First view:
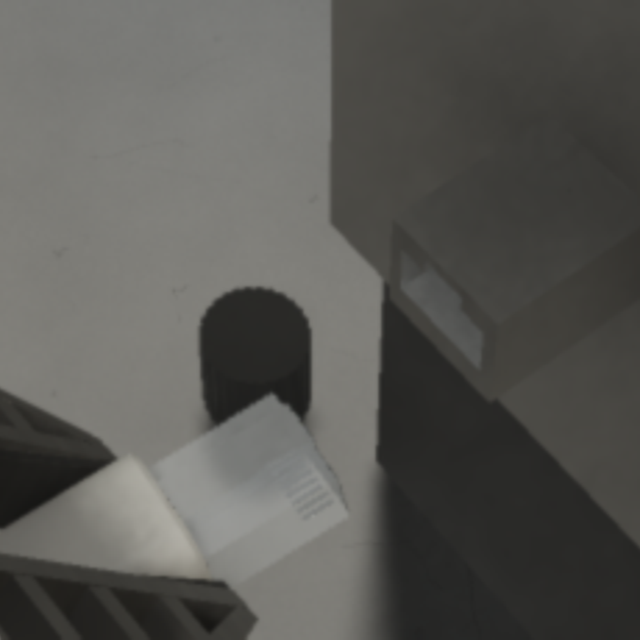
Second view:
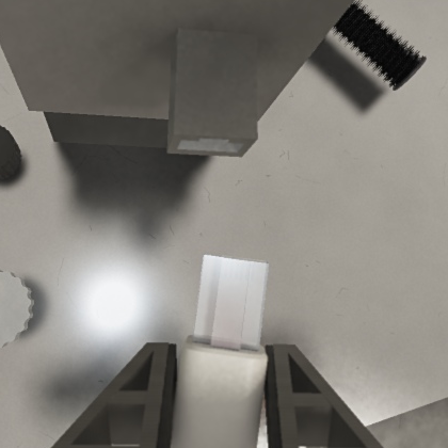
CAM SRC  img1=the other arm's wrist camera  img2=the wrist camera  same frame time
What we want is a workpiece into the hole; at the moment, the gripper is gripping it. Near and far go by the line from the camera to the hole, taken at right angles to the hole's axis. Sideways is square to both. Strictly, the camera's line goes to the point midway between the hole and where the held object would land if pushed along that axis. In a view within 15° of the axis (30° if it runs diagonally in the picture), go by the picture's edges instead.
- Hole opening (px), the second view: x=210, y=146
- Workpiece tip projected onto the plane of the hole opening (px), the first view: x=476, y=341
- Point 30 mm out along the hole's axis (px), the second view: x=206, y=311
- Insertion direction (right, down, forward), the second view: [0.01, -0.95, 0.31]
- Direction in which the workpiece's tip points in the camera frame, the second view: [0.13, -0.97, 0.22]
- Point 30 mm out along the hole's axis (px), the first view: x=202, y=470
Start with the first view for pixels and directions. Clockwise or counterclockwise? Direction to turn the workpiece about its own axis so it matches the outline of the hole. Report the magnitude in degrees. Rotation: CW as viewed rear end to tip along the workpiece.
Clockwise, 9°
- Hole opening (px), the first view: x=441, y=310
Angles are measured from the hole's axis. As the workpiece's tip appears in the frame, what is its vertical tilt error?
Tip tilted down
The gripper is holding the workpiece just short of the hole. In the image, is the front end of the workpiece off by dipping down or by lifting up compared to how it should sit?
down
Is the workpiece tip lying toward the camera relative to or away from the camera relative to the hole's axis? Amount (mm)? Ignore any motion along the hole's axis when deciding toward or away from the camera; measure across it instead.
Toward, 2.8 mm
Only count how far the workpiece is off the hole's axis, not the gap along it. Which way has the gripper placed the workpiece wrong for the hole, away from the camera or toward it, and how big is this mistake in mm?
Toward the camera, 2.8 mm.
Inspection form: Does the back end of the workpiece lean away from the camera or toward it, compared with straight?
The back end leans 8° away from the camera.
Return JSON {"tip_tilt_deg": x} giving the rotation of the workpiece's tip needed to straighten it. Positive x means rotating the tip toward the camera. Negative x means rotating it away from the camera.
{"tip_tilt_deg": -8}
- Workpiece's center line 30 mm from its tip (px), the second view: x=213, y=436
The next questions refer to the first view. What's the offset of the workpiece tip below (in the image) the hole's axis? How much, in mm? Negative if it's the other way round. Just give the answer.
4.3
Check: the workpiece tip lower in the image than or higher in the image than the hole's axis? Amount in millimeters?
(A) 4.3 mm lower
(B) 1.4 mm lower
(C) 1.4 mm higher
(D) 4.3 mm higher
A
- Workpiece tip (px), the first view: x=312, y=453
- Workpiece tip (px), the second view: x=236, y=257
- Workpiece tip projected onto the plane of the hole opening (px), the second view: x=237, y=146
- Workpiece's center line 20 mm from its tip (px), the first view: x=135, y=560
